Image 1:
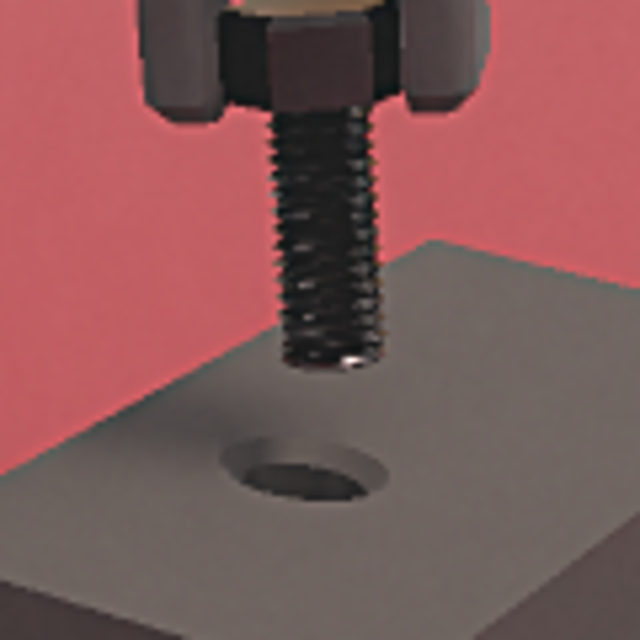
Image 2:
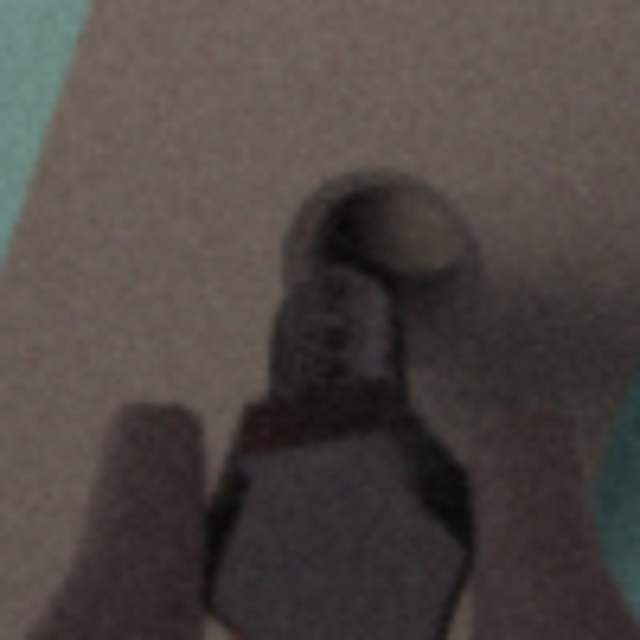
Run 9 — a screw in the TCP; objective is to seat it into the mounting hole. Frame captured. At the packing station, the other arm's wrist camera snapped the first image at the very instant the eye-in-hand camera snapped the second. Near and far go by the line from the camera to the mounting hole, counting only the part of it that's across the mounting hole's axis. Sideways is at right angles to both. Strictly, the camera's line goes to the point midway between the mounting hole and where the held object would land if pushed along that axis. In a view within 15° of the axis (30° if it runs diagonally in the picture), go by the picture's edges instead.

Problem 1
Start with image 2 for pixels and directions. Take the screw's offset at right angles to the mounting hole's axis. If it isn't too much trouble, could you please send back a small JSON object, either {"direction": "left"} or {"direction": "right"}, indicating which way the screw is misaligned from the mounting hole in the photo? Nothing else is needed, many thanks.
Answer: {"direction": "left"}
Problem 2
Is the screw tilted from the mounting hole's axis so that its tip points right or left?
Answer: Left
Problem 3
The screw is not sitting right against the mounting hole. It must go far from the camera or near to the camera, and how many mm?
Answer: Near to the camera, by 1 mm.
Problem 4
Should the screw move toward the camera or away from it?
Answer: toward
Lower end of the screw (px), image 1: [333, 358]
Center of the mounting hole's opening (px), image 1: [304, 468]
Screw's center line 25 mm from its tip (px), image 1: [313, 21]
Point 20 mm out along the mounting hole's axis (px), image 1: [334, 212]
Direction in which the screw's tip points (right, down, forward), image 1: [0.10, 0.96, 0.25]
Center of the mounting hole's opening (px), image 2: [381, 271]
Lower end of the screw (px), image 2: [337, 331]
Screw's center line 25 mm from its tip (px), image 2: [337, 560]
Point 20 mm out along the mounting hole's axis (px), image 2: [321, 399]
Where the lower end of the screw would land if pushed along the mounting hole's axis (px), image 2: [362, 279]
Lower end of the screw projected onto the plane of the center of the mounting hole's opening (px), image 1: [320, 468]
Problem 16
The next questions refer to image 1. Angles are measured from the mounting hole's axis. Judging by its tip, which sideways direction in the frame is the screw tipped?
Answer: Right
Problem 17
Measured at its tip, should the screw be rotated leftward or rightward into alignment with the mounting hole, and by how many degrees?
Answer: Leftward, 10°
